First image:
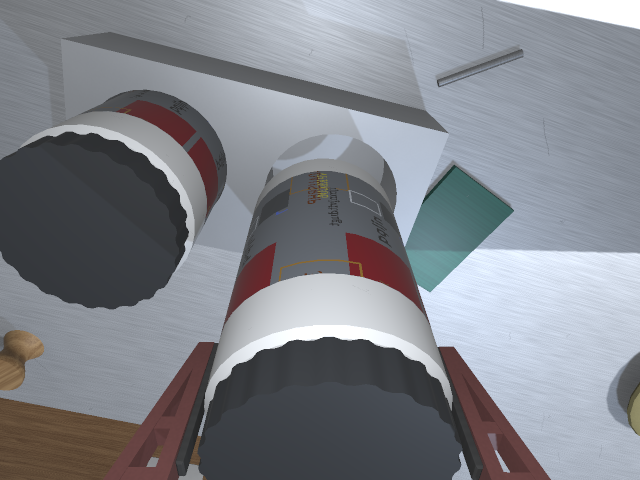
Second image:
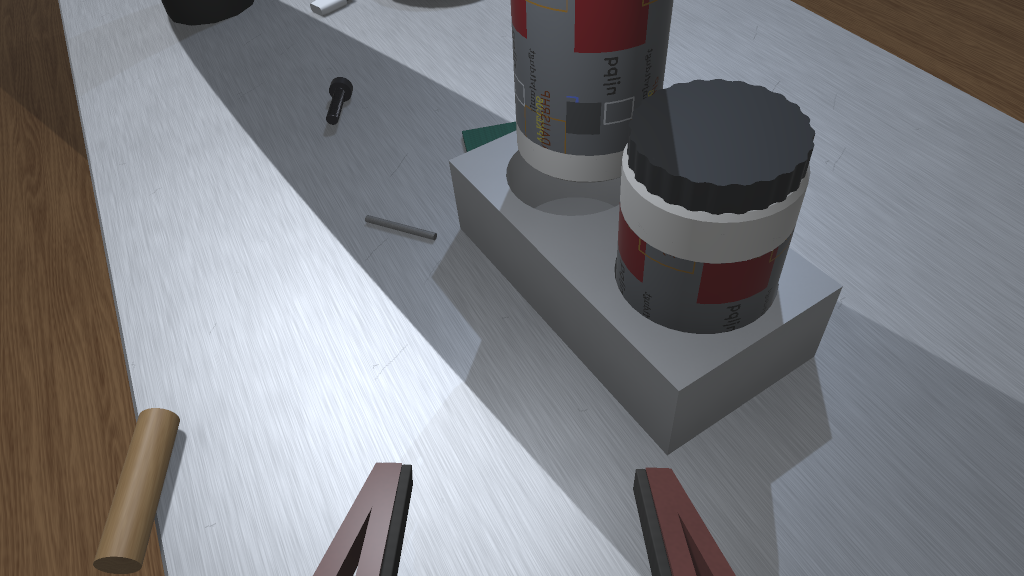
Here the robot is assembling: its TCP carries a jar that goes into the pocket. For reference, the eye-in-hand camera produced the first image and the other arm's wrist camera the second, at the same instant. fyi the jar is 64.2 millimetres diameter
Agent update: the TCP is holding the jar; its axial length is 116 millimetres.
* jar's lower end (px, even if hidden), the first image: (323, 221)
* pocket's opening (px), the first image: (330, 200)
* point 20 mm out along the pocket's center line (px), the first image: (331, 218)
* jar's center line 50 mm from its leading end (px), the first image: (324, 289)
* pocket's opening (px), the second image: (573, 170)
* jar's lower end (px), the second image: (585, 143)
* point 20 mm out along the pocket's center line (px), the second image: (573, 135)
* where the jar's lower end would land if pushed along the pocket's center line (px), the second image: (585, 168)
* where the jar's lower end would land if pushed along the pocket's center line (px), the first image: (322, 208)

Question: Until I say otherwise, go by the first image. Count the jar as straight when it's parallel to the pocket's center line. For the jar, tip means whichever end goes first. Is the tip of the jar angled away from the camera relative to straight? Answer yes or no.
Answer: no

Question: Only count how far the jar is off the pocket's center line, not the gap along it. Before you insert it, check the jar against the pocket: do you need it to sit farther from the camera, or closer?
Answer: Closer

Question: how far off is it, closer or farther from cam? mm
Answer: farther, 4.2 mm
